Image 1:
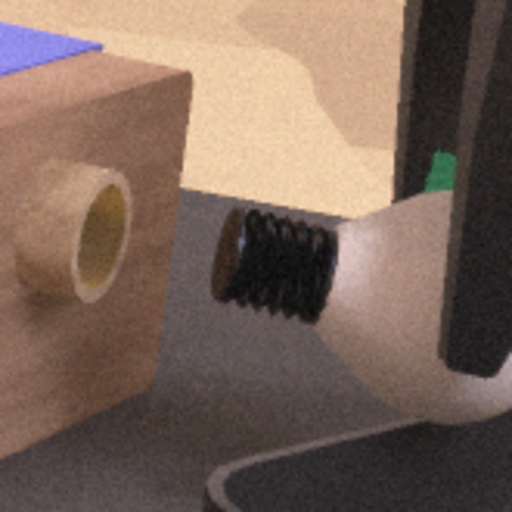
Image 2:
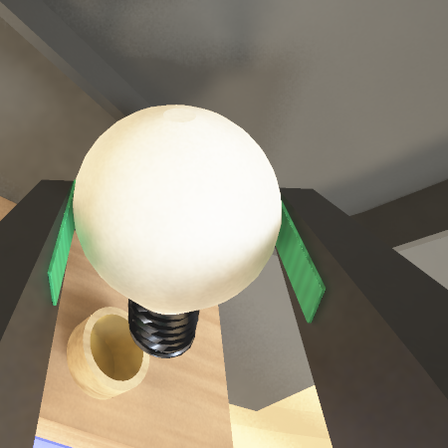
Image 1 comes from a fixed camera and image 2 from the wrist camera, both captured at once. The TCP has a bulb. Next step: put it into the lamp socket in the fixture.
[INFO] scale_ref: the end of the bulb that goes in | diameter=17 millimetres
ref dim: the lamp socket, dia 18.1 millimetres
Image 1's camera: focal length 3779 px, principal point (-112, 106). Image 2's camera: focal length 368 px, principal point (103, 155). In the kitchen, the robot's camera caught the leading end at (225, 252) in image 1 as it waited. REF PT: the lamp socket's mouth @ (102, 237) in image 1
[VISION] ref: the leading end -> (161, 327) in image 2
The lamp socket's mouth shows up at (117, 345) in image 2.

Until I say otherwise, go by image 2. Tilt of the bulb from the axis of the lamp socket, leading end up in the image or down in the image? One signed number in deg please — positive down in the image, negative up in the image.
27
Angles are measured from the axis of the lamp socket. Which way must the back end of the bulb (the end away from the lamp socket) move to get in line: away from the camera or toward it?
Away from the camera
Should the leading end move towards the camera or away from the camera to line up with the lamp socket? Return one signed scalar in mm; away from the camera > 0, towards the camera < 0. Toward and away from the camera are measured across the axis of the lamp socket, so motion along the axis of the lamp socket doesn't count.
1.6
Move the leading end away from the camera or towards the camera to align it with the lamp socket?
away
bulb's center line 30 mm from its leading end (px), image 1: (397, 294)
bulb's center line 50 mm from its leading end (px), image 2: (175, 157)
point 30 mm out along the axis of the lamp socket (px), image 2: (180, 307)
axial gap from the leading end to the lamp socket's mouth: 22.4 mm
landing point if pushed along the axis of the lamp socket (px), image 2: (116, 353)
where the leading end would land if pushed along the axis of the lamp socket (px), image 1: (104, 223)
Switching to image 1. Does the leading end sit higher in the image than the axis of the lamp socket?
yes
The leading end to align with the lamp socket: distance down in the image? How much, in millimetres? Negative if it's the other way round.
2.2
